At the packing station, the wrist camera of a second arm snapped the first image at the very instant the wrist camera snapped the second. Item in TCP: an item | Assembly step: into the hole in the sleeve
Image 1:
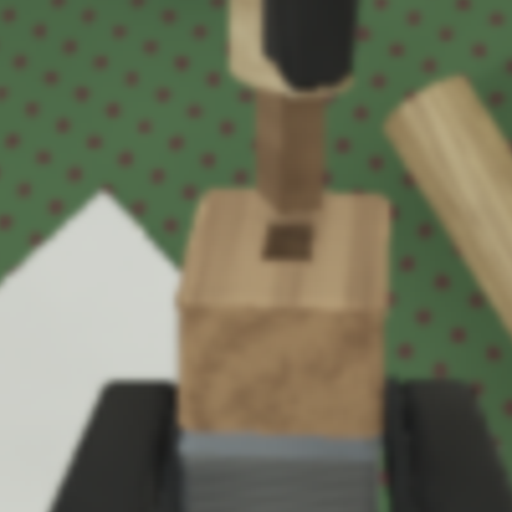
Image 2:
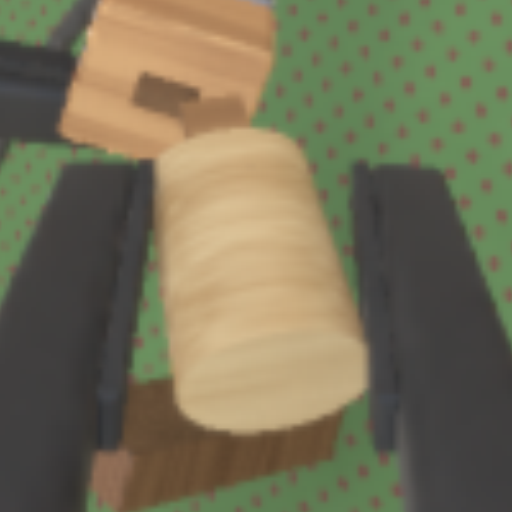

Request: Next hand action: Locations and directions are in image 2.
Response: Tilt the item's tail end 9° left, pivoting on its leading end. Twist it 23° clockwise, as seen from its tail end. Shift the item 4.3 mm left and 0.6 mm to the near side. Then slide it straight in.
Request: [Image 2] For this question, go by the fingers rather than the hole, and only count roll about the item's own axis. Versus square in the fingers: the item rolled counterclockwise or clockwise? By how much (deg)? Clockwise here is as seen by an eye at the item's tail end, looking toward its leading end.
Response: counterclockwise, 5°
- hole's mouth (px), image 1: (288, 241)
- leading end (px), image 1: (289, 201)
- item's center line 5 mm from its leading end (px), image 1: (289, 135)
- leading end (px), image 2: (212, 113)
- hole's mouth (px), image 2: (165, 96)
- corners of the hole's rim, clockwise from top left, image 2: (141, 70), (202, 89), (189, 122), (129, 104)
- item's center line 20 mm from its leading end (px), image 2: (243, 244)
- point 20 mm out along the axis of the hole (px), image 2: (147, 216)
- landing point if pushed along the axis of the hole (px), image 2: (212, 108)
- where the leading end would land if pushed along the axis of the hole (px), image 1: (289, 212)
